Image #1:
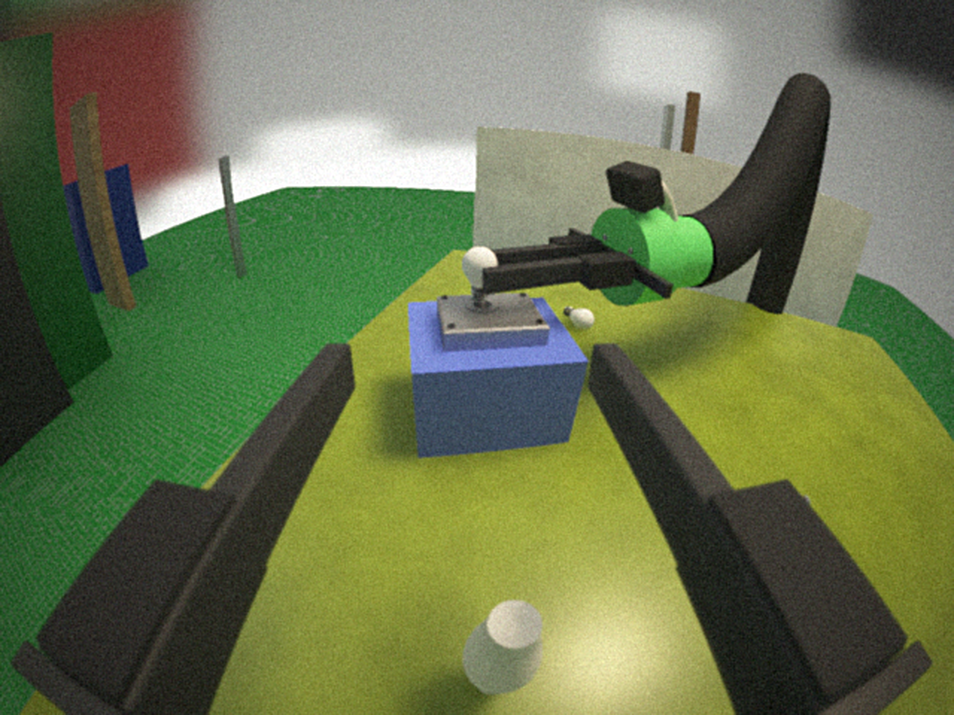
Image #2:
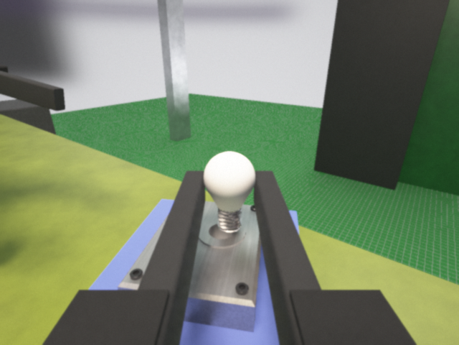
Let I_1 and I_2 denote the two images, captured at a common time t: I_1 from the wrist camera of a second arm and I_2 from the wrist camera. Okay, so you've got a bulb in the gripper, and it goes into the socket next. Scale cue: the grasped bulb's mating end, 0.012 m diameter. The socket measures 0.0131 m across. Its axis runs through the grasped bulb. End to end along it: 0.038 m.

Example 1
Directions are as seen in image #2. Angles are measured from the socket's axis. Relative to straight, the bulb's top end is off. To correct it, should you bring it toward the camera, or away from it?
toward

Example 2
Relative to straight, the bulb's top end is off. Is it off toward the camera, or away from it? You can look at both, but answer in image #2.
away

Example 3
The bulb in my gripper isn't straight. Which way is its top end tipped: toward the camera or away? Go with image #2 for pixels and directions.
Away from the camera.

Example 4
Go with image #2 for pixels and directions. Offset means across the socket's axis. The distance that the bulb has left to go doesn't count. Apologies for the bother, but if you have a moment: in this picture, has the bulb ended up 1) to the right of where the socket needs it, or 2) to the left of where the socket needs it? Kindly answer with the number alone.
1

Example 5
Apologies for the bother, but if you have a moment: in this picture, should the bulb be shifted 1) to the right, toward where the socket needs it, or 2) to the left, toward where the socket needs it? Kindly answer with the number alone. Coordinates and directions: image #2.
2

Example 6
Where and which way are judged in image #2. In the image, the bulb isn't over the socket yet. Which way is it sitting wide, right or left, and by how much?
Right, 4.0 mm
